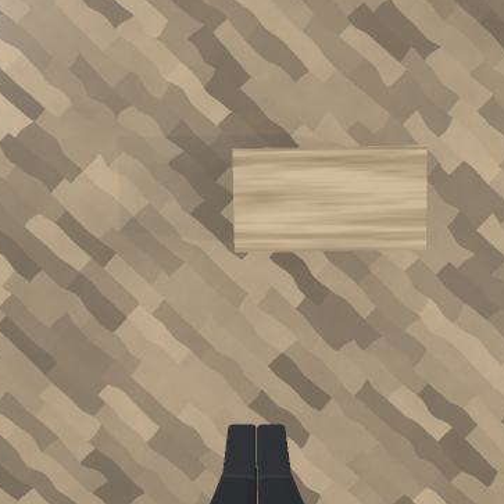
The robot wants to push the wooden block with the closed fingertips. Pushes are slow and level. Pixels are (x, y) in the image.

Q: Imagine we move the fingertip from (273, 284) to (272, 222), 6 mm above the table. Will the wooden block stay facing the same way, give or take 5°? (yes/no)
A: no
